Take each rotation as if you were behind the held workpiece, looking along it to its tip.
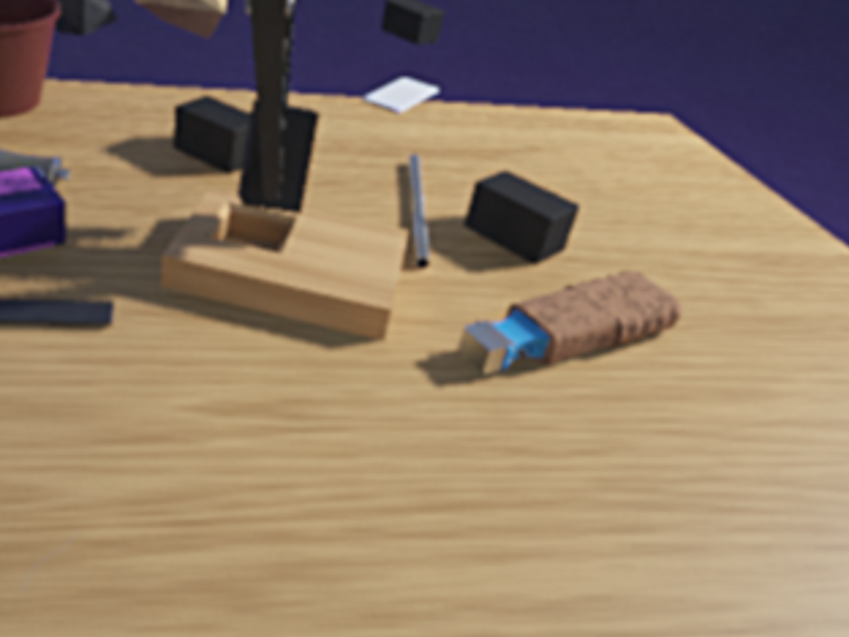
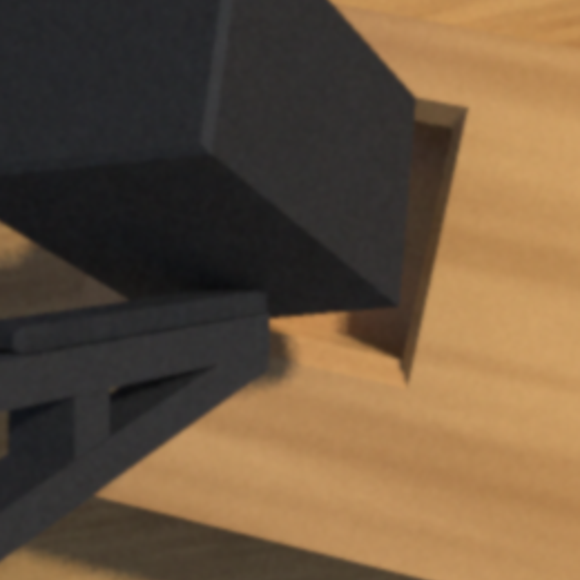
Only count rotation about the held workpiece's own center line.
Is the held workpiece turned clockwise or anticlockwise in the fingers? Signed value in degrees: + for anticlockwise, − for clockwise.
6
